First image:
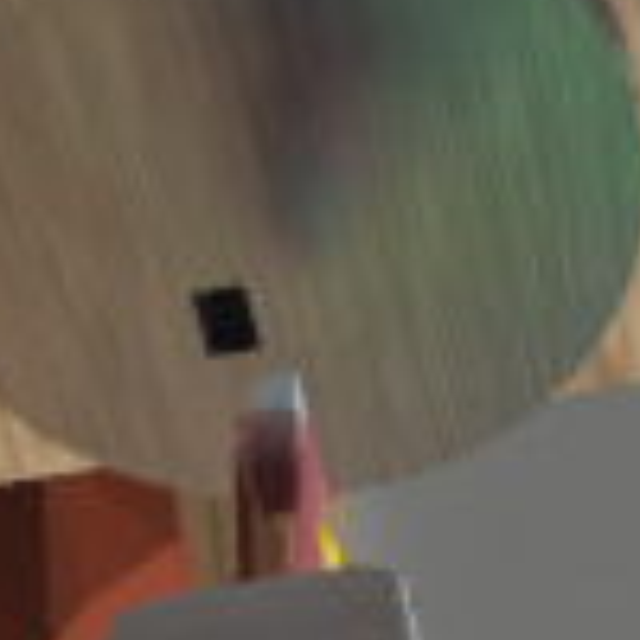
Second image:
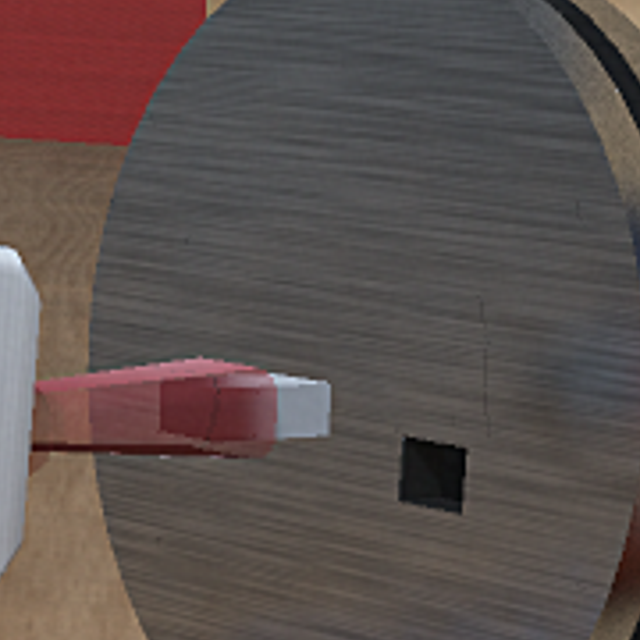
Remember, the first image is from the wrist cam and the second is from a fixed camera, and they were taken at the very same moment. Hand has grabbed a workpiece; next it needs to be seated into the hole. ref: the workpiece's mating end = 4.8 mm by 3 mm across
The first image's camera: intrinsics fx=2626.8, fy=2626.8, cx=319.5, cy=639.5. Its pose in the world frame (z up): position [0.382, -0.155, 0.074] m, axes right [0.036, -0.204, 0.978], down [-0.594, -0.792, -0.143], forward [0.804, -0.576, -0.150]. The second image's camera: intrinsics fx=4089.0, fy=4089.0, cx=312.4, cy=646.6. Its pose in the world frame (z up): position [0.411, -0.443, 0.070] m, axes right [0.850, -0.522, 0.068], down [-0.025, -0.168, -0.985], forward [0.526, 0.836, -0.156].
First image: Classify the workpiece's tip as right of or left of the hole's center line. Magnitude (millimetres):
4 mm right
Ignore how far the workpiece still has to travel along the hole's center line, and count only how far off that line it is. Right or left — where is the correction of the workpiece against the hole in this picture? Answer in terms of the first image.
Left
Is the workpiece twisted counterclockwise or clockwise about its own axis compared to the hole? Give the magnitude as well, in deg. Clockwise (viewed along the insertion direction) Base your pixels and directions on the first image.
0 degrees
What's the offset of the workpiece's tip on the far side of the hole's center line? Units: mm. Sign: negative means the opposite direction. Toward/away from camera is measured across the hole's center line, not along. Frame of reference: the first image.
-1
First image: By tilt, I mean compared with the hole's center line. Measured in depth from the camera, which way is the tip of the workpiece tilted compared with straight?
Toward the camera
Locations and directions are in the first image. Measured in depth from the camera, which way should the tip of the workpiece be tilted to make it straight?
Away from the camera
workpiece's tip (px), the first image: x=281, y=401
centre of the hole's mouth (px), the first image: x=225, y=321
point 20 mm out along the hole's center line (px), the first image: x=215, y=509
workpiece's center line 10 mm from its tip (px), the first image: x=276, y=502
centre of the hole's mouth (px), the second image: x=432, y=474
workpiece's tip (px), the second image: x=303, y=404
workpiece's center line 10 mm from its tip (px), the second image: x=167, y=411
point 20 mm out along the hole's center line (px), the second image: x=164, y=482
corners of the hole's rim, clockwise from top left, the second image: x=403, y=438, x=465, y=449, x=460, y=512, x=399, y=499
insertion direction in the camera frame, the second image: [0.77, -0.05, 0.64]
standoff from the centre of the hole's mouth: 10 mm
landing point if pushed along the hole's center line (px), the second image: x=435, y=402
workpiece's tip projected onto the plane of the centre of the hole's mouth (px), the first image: x=284, y=310
